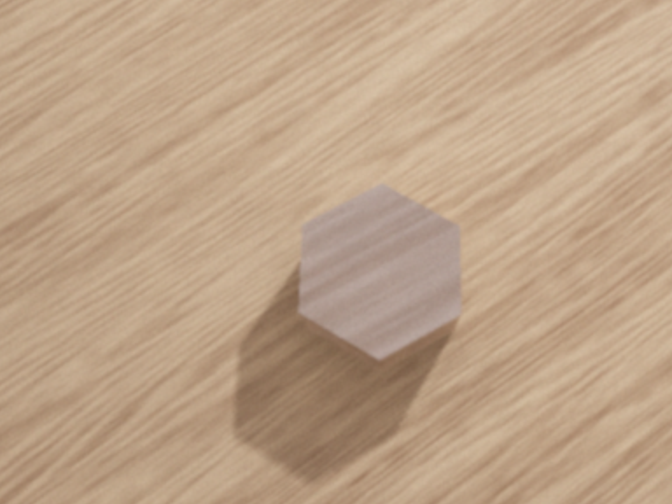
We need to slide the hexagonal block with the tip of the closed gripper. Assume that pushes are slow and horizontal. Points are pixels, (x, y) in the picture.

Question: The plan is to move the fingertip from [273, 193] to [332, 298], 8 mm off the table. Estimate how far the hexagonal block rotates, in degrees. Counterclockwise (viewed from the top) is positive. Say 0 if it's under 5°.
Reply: 34

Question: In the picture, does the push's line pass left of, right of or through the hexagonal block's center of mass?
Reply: Left of it

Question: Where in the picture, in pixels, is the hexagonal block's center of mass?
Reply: [381, 278]

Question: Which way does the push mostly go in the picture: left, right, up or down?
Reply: down
